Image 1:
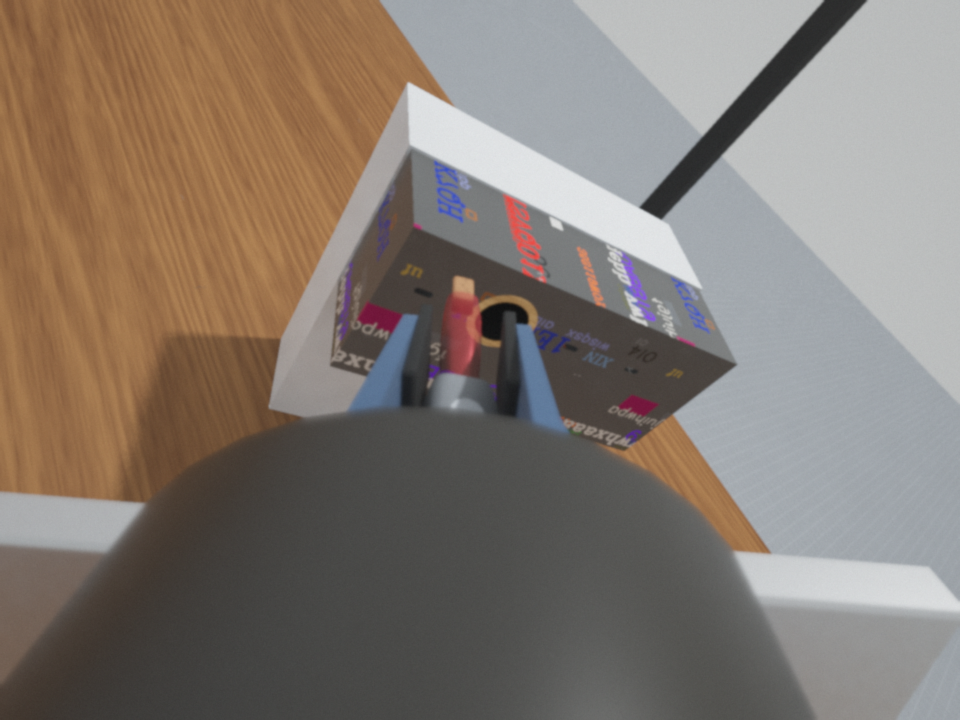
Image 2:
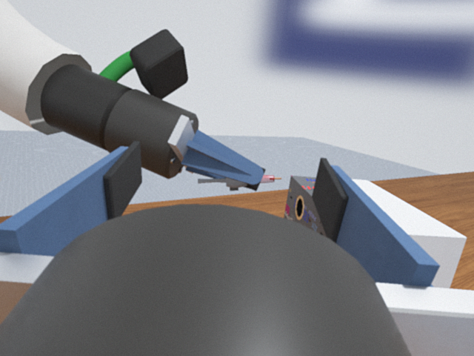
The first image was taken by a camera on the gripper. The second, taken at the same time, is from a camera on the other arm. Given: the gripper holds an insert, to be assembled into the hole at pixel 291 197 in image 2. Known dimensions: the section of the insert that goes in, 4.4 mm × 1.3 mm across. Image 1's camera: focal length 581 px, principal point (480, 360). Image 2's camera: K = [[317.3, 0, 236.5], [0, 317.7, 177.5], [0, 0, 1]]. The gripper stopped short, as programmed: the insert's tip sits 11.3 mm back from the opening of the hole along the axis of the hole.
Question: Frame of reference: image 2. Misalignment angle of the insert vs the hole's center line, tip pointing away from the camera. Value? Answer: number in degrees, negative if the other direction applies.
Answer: -5
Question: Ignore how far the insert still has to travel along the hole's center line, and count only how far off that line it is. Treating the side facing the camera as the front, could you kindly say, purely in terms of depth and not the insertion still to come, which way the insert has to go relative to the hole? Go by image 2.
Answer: Toward the back
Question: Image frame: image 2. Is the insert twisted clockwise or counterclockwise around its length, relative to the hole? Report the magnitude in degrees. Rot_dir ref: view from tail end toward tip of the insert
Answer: Counterclockwise, 14°
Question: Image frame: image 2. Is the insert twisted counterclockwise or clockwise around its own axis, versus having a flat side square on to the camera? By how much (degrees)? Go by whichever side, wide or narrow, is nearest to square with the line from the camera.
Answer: Can't tell exactly from this view: probably between 67° clockwise and 17° counterclockwise. I'd look again from closer, or from another side.
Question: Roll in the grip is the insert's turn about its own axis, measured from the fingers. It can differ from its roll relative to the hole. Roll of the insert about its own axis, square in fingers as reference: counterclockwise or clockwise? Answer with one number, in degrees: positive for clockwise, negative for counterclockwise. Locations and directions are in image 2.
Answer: 13
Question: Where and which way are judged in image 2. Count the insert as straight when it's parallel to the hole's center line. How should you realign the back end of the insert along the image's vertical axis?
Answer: Tilt it up
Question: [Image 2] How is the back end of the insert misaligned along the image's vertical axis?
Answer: Tilted down
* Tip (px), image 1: (463, 280)
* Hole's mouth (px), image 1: (423, 292)
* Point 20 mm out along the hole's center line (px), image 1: (426, 354)
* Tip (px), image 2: (281, 178)
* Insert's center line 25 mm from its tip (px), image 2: (249, 179)
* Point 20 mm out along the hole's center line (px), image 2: (267, 195)
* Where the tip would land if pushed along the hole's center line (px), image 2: (294, 179)
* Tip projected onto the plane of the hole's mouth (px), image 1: (459, 246)
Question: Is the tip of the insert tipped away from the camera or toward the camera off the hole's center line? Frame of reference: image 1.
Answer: Toward
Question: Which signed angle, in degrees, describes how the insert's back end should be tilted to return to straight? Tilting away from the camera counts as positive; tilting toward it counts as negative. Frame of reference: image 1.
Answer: -5°
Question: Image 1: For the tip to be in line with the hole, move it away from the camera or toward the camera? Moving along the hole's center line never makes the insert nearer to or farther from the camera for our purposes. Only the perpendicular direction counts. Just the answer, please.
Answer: Away
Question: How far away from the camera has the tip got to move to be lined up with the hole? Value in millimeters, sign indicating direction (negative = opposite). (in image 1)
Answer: 13
